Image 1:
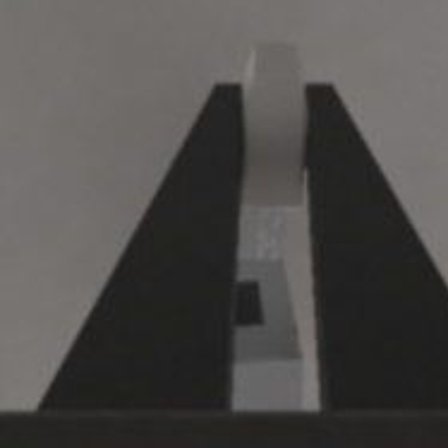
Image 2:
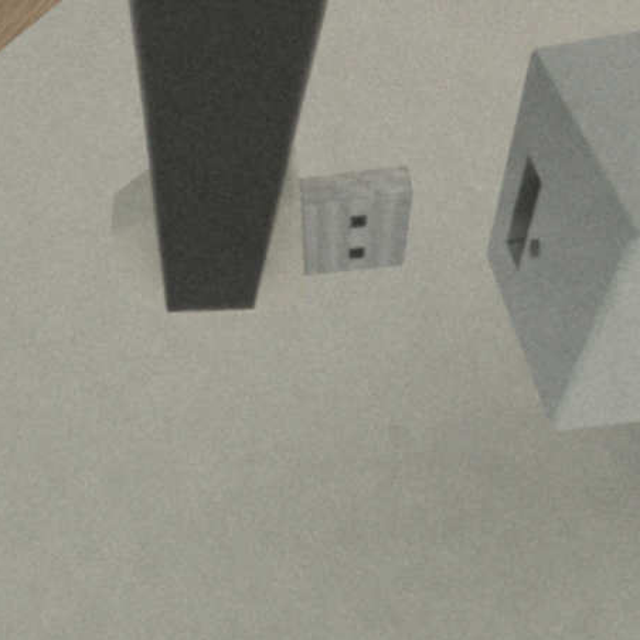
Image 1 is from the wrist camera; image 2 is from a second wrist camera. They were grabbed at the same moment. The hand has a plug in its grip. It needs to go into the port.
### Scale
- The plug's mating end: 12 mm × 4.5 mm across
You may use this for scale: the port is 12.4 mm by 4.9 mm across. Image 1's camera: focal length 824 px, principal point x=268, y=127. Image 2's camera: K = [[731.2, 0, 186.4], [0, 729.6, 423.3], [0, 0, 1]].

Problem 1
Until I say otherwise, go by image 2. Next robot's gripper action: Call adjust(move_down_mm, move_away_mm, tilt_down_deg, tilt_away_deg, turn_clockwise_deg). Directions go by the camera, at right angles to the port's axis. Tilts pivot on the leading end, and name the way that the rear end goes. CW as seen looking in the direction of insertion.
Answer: adjust(1.7, -3.9, 2, -2, -6)
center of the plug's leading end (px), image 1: x=268, y=240
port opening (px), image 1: x=247, y=302
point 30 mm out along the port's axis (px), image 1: x=242, y=150
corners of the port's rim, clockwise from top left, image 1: x=231, y=281, x=258, y=280, x=264, y=324, x=236, y=326
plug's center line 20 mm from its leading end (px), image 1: x=273, y=135
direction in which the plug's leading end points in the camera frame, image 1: [-0.04, 0.90, 0.44]
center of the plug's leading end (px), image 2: x=405, y=217
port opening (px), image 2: x=522, y=215
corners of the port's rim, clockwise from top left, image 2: x=528, y=153, x=542, y=183, x=517, y=271, x=505, y=242
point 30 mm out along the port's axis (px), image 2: x=249, y=255
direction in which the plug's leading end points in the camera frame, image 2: [0.99, -0.08, -0.15]
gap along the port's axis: 11.7 mm
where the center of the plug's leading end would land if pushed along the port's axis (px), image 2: x=510, y=201
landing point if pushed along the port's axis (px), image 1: x=269, y=295
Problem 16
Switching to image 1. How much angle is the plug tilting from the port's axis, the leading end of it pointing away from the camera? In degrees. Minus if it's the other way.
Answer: 0
